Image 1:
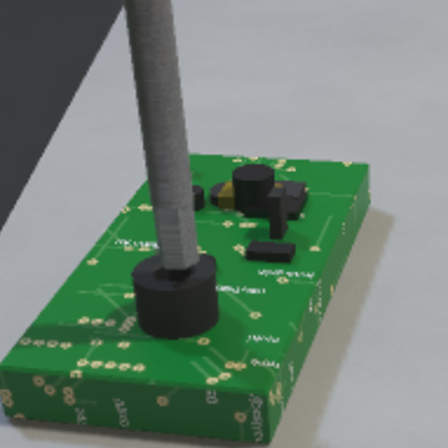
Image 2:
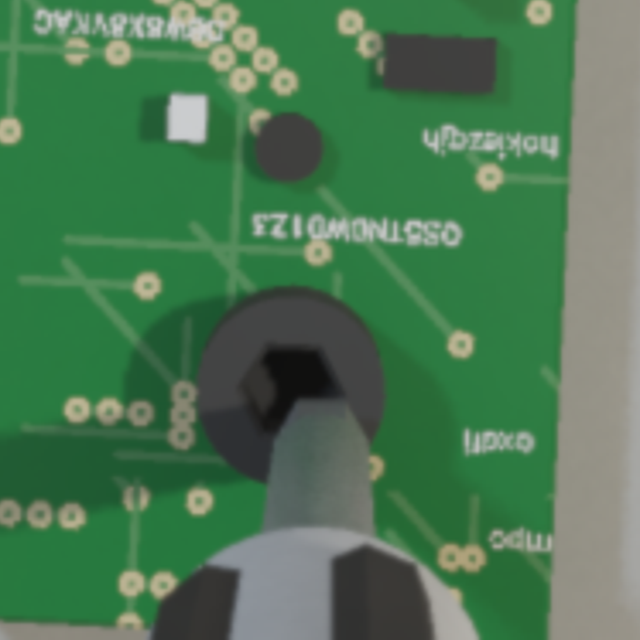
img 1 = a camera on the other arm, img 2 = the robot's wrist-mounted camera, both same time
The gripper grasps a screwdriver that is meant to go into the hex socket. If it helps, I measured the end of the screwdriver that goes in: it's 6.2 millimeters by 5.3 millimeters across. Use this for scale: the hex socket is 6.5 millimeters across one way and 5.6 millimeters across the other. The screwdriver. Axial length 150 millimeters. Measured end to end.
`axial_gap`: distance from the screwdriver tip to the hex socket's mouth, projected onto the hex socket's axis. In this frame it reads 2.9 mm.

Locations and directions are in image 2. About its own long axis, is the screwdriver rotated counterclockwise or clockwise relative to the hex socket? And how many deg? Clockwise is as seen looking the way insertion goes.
Counterclockwise, 3°
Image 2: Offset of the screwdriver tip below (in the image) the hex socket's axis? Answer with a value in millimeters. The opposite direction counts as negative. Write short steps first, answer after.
Tip at [321, 440], hex socket at [290, 392]
Gap along the axis ≈ 2.9 mm
Pushed straight in, it lands at [321, 434]
Its miss has a component of 42.0 px down in the image
Scale that way ≈ 15.12 px/mm
Offset = 42.0 / 15.12 = 2.8 mm
=> 2.8
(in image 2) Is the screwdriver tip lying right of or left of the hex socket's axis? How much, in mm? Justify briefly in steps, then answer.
Tip at [321, 440], hex socket at [290, 392]
Gap along the axis ≈ 2.9 mm
Pushed straight in, it lands at [321, 434]
Its miss has a component of 30.1 px right
Scale that way ≈ 15.01 px/mm
Offset = 30.1 / 15.01 = 2.0 mm
=> Right, 2.0 mm
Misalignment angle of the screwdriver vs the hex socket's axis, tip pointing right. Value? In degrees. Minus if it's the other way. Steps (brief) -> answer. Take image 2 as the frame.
Tip at [321, 440]
50 mm back along its center line: [316, 581]
If it were straight, that would be at [329, 582]
The difference has a component of 13.0 px left
At about 19.78 px/mm, that's 13.0 / 19.78 = 0.7 mm
Its tail end leans asin(0.7 / 50) = 1° that way, so its tip points right
=> 1
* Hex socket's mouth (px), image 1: [173, 270]
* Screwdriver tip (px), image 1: [179, 262]
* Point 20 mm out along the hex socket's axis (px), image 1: [159, 145]
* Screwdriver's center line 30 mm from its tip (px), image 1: [155, 62]
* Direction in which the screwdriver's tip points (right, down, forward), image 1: [0.05, 0.82, 0.57]
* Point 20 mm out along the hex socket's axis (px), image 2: [290, 435]
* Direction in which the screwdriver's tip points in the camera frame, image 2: [0.01, 0.08, 1.00]
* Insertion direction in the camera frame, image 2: [0.00, 0.08, 1.00]
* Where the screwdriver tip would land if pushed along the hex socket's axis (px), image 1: [181, 279]
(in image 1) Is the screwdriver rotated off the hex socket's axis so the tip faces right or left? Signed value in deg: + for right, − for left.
1
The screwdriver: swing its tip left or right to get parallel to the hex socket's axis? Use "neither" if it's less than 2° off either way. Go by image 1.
neither
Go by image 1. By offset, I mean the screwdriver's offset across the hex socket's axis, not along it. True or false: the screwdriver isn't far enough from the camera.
True
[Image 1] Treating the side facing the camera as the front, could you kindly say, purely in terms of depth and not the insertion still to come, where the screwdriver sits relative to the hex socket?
In front of it
